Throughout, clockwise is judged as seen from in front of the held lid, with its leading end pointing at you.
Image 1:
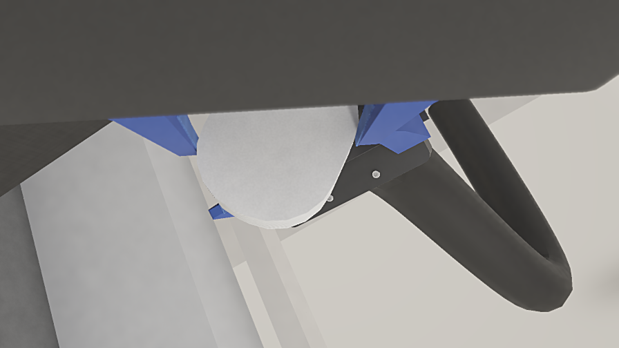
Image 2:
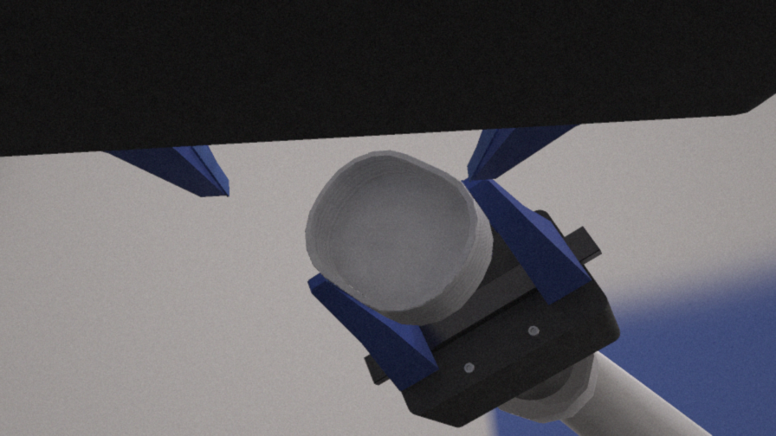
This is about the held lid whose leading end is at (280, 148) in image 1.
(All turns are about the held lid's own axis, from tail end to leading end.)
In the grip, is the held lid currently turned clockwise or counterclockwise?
counterclockwise
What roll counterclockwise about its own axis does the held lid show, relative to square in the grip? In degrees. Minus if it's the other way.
29
